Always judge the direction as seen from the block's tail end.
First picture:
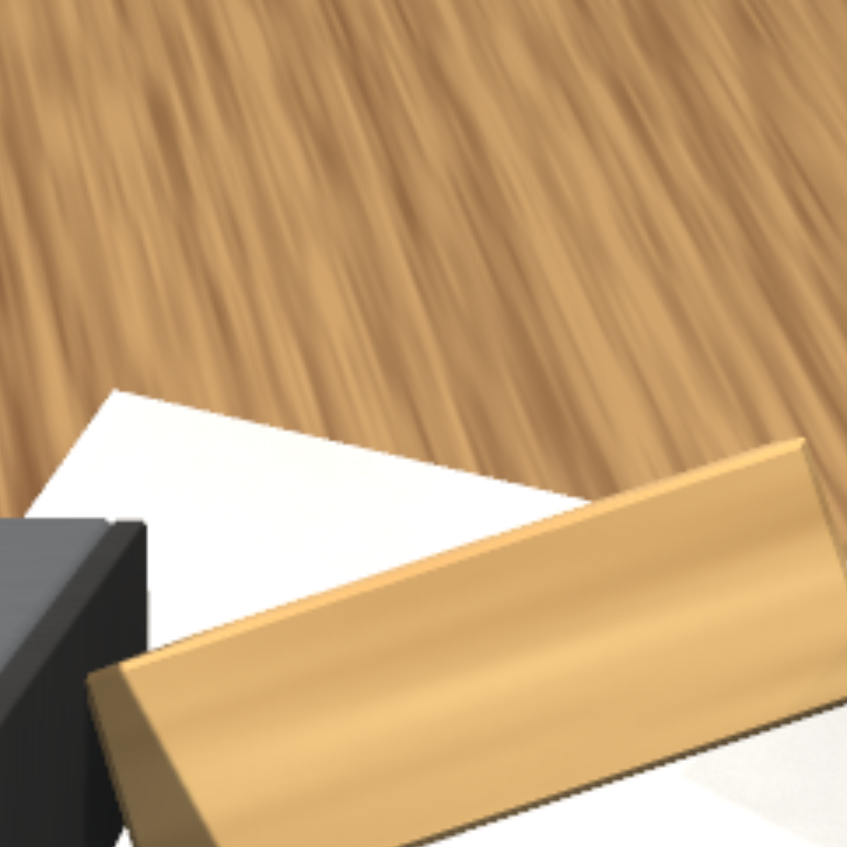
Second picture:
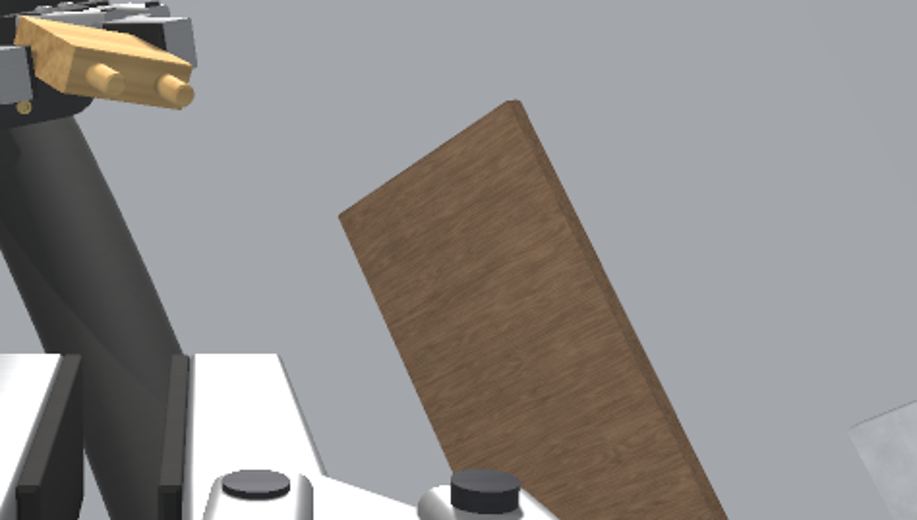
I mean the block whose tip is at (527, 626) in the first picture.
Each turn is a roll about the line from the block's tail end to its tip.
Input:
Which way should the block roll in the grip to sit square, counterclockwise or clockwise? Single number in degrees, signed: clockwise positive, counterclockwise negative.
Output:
18
